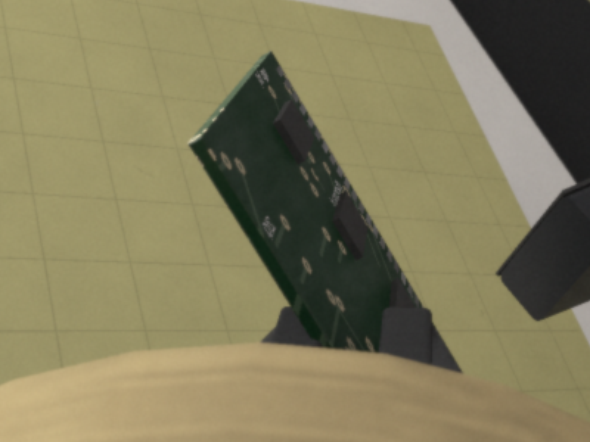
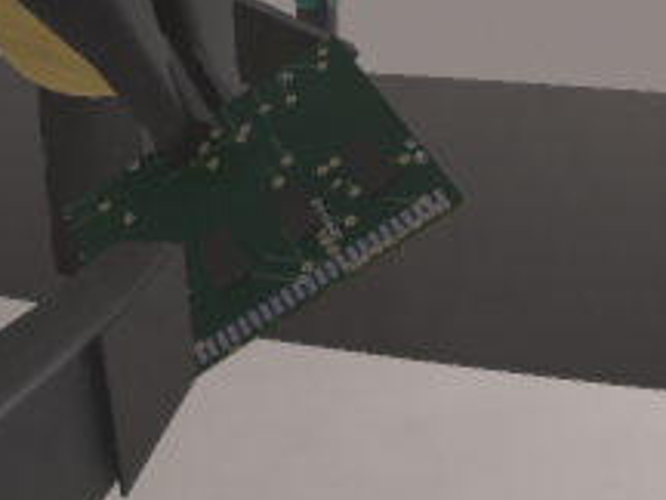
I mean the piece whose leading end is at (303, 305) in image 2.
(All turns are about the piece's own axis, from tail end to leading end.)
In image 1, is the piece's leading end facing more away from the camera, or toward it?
Away
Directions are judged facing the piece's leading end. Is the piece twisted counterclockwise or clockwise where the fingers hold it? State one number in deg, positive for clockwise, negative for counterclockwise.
30
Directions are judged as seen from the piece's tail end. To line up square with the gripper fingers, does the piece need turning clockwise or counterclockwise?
Clockwise
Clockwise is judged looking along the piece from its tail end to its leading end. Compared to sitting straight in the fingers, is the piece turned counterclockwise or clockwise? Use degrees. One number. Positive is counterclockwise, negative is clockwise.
30
